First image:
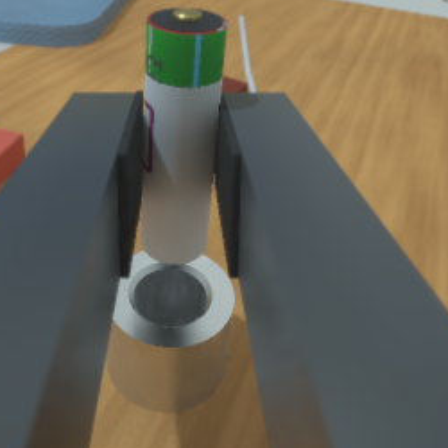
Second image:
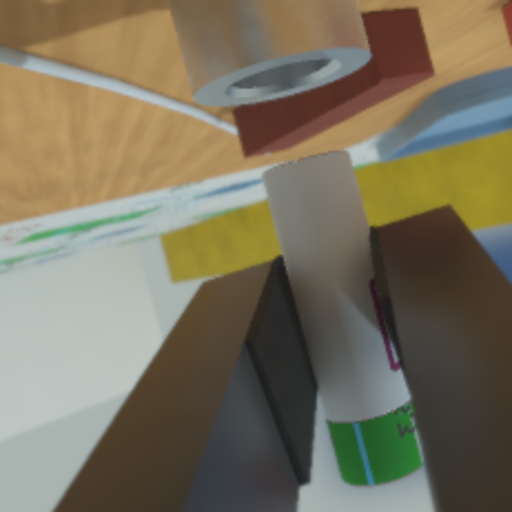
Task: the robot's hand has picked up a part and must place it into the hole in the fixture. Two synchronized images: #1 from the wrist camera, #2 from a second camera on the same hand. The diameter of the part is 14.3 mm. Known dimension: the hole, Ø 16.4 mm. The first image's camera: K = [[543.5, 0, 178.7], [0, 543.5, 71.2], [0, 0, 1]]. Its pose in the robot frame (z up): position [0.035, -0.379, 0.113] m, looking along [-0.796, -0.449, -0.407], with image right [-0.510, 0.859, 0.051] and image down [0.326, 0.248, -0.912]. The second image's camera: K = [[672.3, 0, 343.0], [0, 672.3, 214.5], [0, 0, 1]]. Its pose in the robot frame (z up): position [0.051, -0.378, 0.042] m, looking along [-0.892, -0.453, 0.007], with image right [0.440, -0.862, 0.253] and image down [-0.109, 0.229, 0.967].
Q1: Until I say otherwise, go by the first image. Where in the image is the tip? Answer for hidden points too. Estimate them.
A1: [173, 241]
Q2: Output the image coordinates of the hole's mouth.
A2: [170, 292]
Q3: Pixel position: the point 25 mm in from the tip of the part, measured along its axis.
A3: [179, 140]
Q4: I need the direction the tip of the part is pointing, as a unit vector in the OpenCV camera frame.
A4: [-0.05, 0.91, 0.41]
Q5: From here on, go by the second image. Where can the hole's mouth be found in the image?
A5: [283, 79]
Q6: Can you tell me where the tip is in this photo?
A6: [304, 161]
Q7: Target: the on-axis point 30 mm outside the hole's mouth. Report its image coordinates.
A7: [332, 265]
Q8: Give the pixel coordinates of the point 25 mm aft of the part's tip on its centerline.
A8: [345, 314]
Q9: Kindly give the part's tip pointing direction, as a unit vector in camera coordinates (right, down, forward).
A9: [-0.25, -0.97, -0.01]
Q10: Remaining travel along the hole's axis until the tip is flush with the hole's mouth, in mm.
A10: 13.1 mm
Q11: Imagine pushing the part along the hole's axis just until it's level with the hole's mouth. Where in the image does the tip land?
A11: [283, 80]
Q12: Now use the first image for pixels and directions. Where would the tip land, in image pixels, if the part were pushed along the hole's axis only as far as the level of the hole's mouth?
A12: [170, 287]
